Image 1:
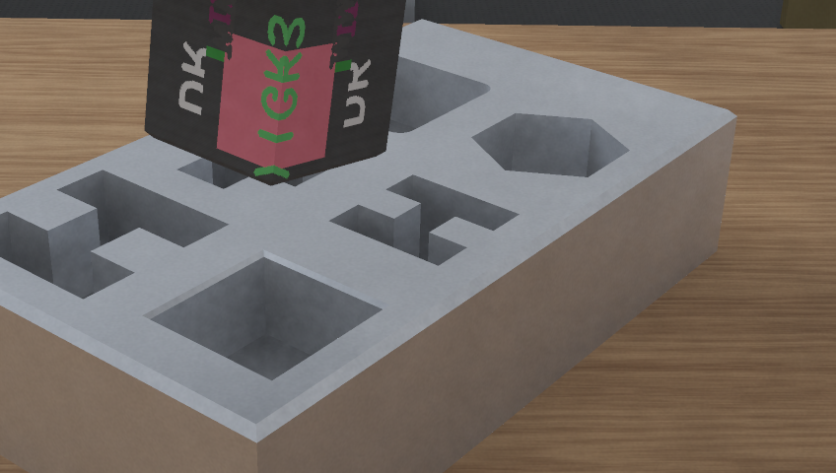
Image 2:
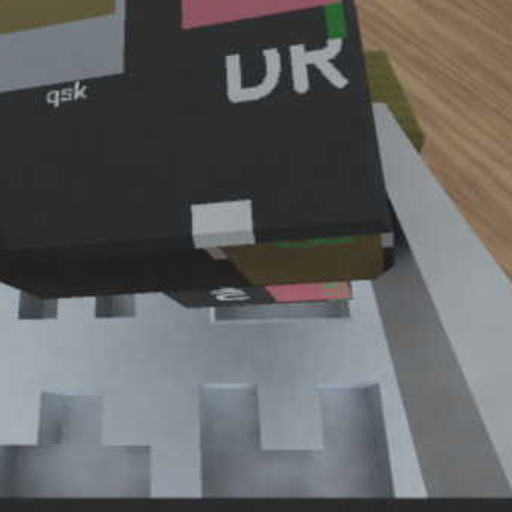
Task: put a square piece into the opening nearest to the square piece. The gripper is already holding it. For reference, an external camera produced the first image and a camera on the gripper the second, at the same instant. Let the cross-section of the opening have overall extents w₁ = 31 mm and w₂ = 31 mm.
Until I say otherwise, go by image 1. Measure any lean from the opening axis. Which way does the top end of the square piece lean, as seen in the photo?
Right
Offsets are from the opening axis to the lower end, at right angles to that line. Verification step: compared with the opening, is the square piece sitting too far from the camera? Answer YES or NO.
YES
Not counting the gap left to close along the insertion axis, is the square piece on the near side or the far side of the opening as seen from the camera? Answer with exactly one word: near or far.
far
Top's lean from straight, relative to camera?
6.7° away from the camera.
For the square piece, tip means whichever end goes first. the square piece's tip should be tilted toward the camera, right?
no
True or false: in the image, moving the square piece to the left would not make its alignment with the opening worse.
True
